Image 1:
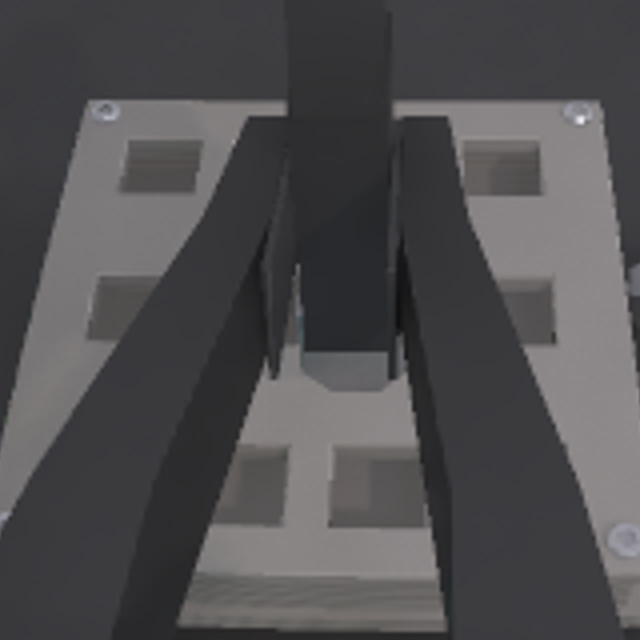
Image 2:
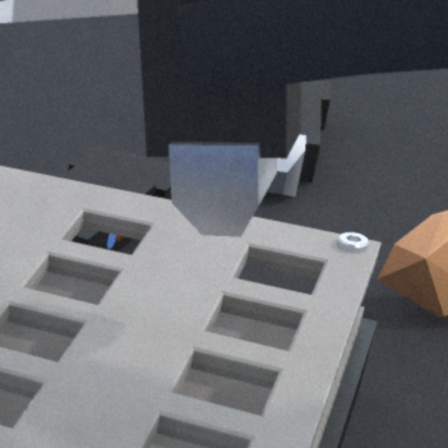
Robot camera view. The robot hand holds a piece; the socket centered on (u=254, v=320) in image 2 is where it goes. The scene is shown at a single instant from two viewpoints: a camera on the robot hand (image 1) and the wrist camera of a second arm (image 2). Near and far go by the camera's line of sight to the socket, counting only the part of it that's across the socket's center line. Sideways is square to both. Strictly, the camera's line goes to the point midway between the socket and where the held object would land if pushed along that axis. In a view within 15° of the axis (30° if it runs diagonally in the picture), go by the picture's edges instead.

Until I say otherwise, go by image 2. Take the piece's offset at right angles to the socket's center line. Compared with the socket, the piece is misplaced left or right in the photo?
Left

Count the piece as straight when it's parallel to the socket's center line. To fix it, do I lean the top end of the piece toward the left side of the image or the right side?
Right side

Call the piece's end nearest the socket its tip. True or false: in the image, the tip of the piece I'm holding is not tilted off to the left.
True
